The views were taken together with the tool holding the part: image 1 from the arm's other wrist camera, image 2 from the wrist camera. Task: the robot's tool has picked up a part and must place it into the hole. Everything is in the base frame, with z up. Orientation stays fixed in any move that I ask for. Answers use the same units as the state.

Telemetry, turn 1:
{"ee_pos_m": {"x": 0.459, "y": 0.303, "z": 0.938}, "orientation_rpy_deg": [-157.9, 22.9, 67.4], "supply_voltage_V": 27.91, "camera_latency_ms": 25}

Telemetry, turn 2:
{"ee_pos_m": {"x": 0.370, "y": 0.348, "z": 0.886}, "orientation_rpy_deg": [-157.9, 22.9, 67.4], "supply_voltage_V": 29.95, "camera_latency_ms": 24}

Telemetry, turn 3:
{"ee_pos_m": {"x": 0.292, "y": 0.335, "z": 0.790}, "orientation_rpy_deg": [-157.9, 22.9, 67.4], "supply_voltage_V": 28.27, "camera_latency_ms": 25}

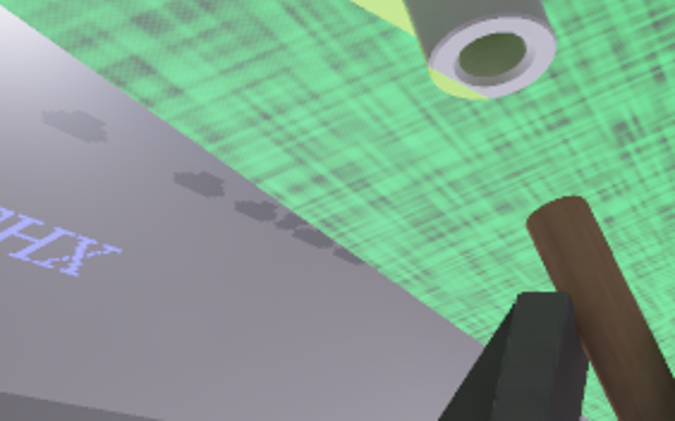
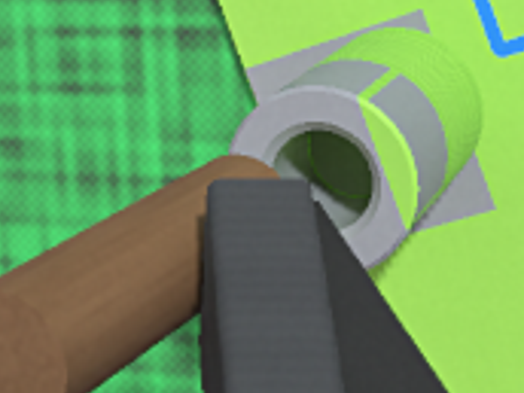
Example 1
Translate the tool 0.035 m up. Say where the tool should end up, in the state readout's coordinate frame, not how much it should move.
{"x": 0.292, "y": 0.335, "z": 0.825}

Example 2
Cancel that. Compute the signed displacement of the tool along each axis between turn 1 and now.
{"x": -0.167, "y": 0.032, "z": -0.148}
